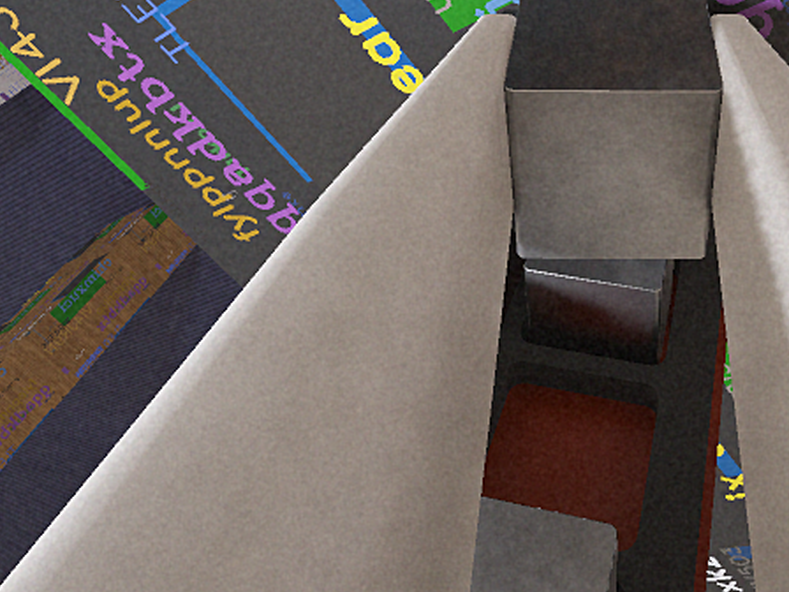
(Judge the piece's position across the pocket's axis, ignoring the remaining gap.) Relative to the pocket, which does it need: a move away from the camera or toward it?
toward

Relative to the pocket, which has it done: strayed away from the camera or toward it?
away

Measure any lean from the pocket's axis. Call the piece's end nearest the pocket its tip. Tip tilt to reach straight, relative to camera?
2° toward the camera.

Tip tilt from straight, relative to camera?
2° away from the camera.

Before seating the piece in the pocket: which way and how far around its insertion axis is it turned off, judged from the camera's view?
counterclockwise 11°

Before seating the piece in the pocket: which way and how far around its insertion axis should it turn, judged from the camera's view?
clockwise 11°

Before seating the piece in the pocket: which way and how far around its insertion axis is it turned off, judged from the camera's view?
counterclockwise 11°

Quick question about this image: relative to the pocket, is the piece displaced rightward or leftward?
It's displaced rightward.
